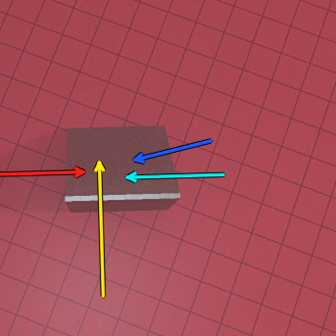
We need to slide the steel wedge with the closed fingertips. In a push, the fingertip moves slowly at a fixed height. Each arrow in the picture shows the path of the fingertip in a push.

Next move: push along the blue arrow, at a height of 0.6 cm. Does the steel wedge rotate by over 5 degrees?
Yes

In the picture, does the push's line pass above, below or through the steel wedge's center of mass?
Above it

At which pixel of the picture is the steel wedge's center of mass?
(119, 176)

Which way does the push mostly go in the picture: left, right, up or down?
left

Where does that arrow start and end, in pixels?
From (210, 140) to (134, 159)
